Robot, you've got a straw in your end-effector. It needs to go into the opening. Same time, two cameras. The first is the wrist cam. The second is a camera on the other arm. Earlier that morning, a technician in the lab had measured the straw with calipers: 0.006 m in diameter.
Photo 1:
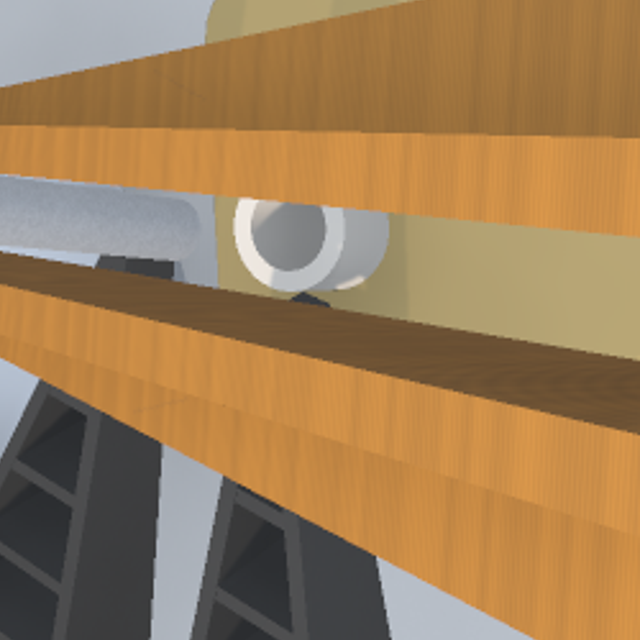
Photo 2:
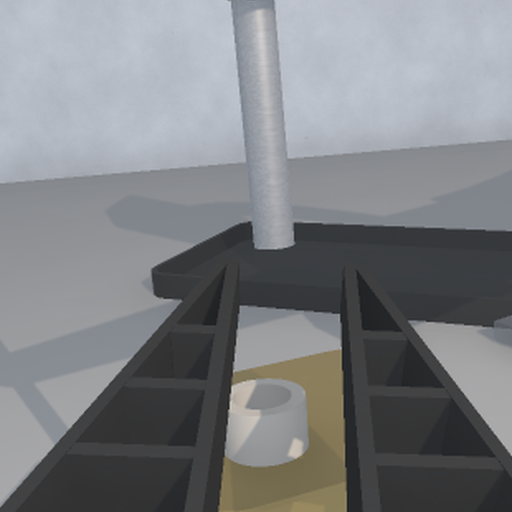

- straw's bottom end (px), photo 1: [175, 229]
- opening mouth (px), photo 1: [287, 227]
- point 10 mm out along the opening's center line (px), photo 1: [231, 227]
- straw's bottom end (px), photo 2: [274, 245]
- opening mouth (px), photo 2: [262, 396]
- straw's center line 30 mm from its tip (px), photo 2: [255, 34]
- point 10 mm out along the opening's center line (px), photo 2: [257, 337]
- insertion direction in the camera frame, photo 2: [0.07, 0.94, 0.33]
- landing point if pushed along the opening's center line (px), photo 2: [284, 392]
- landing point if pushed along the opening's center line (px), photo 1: [317, 229]
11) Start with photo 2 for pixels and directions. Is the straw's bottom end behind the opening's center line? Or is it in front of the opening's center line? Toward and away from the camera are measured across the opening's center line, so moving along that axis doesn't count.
behind
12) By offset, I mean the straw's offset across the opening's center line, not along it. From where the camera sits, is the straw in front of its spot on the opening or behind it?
behind
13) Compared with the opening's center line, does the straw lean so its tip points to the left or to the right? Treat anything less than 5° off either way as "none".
none
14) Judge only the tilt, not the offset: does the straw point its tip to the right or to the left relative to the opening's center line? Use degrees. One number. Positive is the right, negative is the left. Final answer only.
1
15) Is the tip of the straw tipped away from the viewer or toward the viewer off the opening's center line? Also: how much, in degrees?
toward, 4°
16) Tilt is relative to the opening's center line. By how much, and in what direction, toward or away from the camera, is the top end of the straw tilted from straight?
4° away from the camera
